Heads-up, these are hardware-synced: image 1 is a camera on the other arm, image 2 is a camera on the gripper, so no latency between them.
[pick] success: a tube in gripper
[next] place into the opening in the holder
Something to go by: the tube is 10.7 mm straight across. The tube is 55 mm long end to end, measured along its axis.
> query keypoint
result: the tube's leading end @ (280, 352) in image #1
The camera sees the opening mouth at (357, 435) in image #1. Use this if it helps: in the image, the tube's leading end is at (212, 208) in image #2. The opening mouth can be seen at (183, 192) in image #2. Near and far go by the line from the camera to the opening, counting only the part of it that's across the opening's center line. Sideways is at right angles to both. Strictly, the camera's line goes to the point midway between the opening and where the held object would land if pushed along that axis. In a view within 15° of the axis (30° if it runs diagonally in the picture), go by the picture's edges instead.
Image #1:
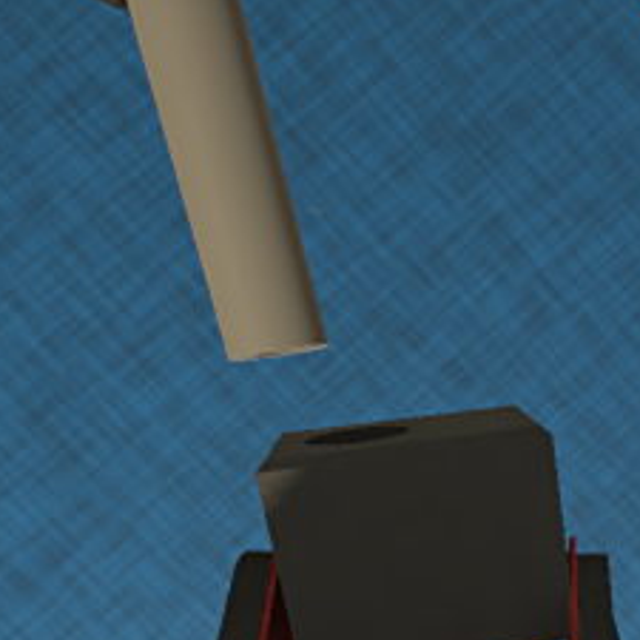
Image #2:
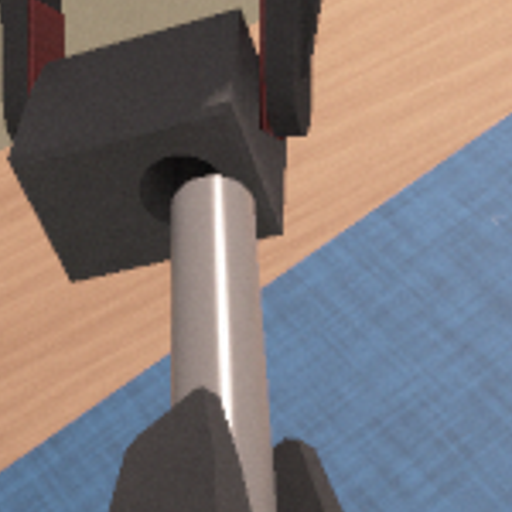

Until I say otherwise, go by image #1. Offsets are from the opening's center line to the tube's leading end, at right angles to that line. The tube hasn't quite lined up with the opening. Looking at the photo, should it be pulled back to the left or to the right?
It should be pulled back to the right.
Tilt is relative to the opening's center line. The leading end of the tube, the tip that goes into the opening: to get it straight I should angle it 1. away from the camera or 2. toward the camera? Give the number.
1
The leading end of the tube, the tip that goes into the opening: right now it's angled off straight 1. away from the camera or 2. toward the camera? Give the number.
2
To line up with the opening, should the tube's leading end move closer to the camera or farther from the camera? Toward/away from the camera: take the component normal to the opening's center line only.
farther
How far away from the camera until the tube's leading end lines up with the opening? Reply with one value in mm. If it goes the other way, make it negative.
3.0
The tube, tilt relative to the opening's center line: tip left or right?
right
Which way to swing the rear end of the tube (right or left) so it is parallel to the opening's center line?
right
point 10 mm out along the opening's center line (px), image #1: (341, 351)
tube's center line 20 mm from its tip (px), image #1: (229, 163)
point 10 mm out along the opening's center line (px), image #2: (176, 236)
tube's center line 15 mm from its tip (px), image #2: (215, 291)
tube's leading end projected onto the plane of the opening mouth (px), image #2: (218, 161)
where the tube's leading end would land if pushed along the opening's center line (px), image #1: (300, 446)
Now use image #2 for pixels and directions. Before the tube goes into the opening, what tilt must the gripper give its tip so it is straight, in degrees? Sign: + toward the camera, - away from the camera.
-4°
